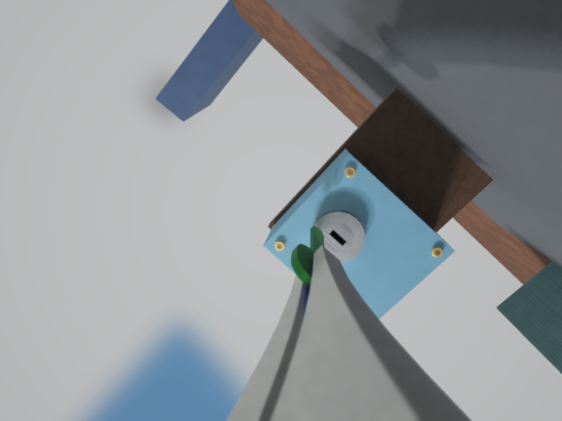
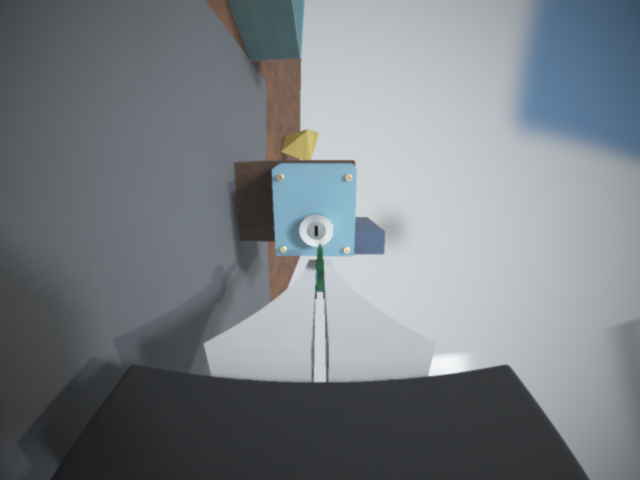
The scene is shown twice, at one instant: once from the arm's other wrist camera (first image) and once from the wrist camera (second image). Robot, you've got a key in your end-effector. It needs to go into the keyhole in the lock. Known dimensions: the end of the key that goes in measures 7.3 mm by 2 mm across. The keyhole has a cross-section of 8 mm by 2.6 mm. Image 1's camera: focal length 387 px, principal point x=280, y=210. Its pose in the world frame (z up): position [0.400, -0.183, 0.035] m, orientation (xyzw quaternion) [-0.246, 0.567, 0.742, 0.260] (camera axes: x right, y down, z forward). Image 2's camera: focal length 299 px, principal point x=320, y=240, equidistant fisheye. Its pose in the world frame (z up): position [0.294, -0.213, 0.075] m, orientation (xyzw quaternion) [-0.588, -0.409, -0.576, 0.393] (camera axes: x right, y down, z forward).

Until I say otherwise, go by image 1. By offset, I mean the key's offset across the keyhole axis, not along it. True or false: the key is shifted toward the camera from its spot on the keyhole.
True
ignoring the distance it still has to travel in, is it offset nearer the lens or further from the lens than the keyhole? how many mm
nearer the lens, 4.6 mm
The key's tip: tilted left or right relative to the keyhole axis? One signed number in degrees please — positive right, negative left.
-2
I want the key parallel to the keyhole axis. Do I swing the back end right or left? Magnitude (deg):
left, 2°
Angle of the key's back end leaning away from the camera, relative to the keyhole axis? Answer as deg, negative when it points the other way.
4
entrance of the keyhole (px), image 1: x=337, y=237
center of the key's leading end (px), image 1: x=318, y=230
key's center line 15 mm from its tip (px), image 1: x=318, y=243
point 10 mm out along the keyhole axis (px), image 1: x=338, y=244
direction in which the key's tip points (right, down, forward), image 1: [0.07, -0.29, 0.95]
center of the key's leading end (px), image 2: x=319, y=245
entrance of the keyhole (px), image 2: x=316, y=230
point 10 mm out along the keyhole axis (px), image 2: x=315, y=235
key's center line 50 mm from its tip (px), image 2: x=319, y=274
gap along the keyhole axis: 3.7 mm
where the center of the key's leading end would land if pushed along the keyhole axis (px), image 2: x=320, y=243
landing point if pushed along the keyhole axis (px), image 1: x=318, y=228
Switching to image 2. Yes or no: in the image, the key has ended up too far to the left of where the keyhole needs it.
No
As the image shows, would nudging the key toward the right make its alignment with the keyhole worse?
Yes
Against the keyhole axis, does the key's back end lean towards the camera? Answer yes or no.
yes
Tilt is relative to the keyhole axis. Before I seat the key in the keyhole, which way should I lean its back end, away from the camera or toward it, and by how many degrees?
Away from the camera, by 4 degrees.
